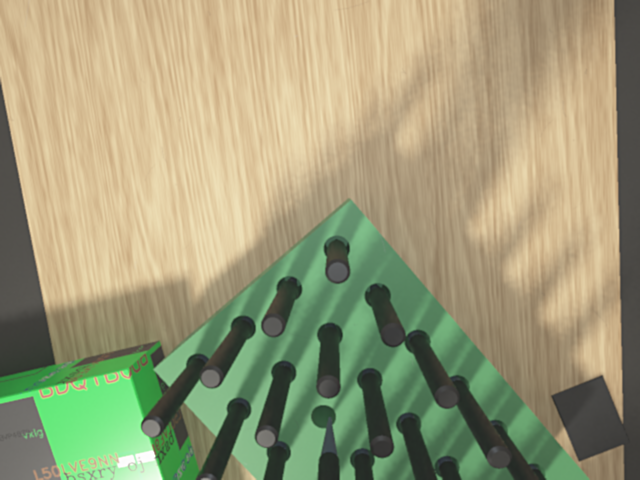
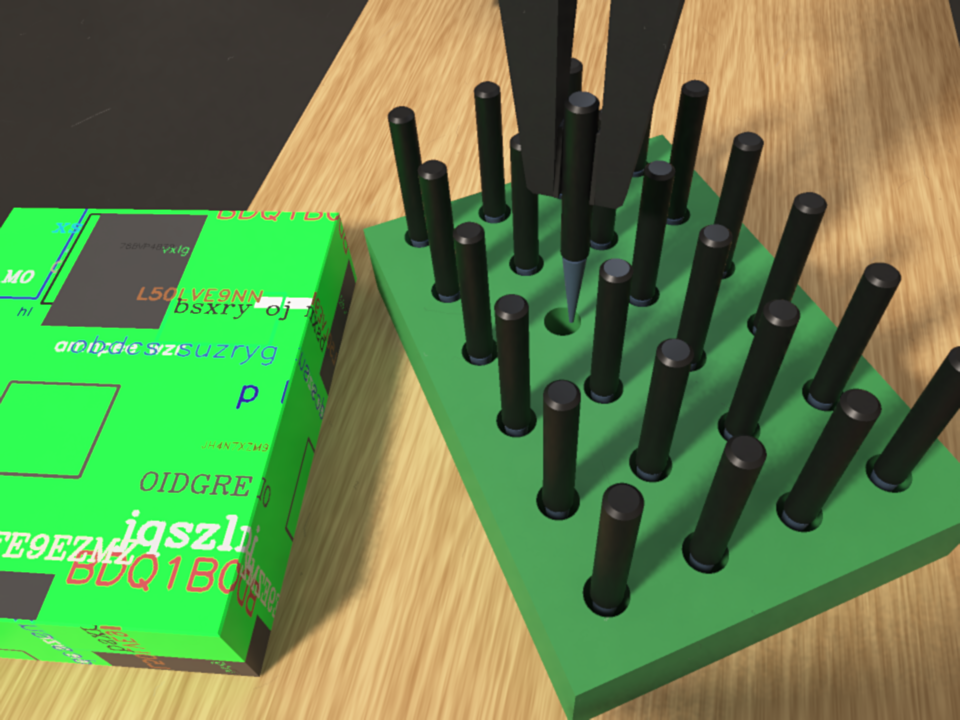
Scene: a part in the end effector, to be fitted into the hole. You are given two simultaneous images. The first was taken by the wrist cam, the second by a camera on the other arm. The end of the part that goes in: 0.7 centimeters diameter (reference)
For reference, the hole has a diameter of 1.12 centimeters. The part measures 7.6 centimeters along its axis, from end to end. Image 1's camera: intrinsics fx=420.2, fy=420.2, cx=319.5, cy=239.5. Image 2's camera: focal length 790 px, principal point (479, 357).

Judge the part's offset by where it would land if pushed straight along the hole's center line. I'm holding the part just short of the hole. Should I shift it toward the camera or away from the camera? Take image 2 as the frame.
I should shift it away from the camera.

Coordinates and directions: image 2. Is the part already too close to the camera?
Yes

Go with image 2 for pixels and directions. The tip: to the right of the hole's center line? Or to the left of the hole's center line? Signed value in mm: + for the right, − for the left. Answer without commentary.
2.7

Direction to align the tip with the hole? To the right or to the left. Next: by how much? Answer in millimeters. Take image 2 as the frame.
Left, 2.7 mm

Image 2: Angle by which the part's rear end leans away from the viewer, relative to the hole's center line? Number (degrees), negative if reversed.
0
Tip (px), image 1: (329, 418)
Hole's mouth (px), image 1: (323, 416)
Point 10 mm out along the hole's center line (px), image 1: (322, 429)
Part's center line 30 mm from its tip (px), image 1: (328, 463)
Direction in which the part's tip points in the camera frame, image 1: [0.03, -0.13, 0.99]
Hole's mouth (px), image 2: (562, 321)
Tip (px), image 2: (571, 321)
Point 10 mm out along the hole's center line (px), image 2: (563, 299)
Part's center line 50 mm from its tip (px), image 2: (577, 191)
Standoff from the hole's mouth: 1.1 mm
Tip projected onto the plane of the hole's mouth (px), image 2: (571, 323)
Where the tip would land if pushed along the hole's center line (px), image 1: (329, 417)
